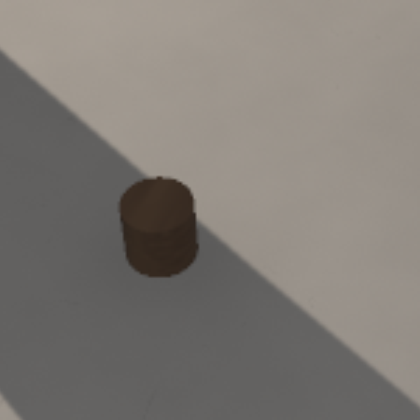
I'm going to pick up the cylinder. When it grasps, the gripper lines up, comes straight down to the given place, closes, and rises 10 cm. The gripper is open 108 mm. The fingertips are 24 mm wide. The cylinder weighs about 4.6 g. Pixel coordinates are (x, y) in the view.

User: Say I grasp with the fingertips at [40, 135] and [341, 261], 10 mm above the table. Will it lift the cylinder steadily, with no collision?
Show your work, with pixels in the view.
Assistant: Way in: clear.
The fingers overlap it by 10 mm from their tips.
Width at the pads: 20 mm
Once gripped, the pads press on it about 15° from head-on.
Weight: about 4.6 g
Center of mass: [159, 227], 7 mm horizontally from the middle of where it's gripped
The pads can hold that.
Answer: Yes
